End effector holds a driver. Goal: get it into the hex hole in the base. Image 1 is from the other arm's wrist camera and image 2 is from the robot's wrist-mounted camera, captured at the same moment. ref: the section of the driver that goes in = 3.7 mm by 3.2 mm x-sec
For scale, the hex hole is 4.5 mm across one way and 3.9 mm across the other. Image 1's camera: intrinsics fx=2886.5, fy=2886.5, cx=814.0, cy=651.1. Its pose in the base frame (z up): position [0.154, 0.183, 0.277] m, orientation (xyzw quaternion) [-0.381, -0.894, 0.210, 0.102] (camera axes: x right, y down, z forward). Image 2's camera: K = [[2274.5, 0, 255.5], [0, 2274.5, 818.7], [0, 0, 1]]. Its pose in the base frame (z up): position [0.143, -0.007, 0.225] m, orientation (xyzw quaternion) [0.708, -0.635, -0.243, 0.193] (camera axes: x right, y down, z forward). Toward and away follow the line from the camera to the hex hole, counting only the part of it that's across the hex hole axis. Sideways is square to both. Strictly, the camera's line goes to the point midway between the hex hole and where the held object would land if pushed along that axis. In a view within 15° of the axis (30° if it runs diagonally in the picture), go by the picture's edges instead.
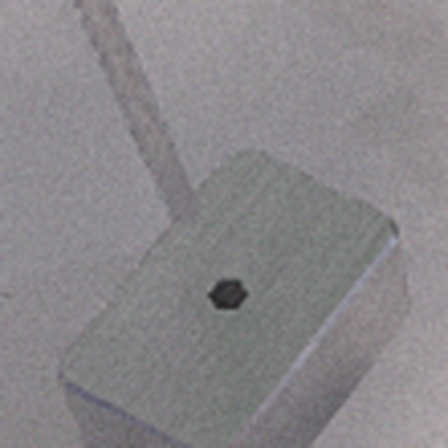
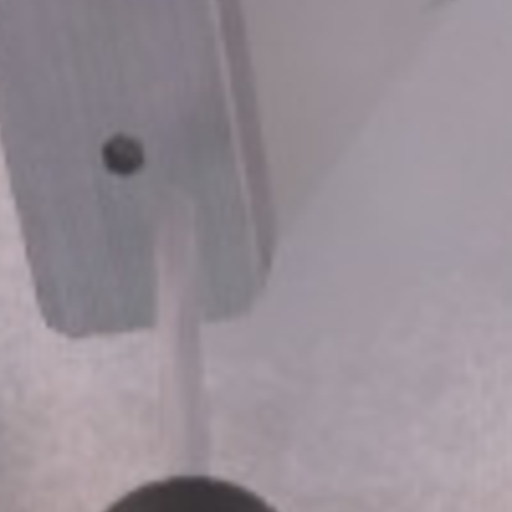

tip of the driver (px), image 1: (185, 212)
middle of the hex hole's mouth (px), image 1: (228, 294)
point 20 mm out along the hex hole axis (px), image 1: (197, 183)
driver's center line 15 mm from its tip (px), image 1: (143, 117)
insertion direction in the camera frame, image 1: [-0.02, 0.45, 0.89]
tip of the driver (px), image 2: (173, 203)
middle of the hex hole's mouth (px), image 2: (123, 155)
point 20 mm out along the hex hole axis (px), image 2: (89, 234)
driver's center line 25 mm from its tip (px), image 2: (178, 307)
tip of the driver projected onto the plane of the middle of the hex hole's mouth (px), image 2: (184, 172)
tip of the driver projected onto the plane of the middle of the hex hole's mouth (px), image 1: (198, 257)

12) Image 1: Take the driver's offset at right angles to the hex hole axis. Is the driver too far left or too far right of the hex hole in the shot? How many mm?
Left, 2.0 mm

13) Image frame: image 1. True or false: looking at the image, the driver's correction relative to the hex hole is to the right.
True

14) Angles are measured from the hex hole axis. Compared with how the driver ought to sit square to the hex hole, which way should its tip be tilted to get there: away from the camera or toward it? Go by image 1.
Away from the camera

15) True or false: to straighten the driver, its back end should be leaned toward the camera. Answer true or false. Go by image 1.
true

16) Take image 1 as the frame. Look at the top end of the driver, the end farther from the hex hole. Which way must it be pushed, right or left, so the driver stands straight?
Right

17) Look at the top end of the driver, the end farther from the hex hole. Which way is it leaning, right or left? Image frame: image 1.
Left

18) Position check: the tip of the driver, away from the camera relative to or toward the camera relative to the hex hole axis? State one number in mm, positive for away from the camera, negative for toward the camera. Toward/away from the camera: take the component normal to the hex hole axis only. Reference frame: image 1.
5.7

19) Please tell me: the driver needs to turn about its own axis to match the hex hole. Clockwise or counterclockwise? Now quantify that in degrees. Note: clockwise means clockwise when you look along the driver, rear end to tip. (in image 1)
Unclear from this view: probably between 27 degrees clockwise and 3 degrees counterclockwise. I'd look again from closer, or from another side.
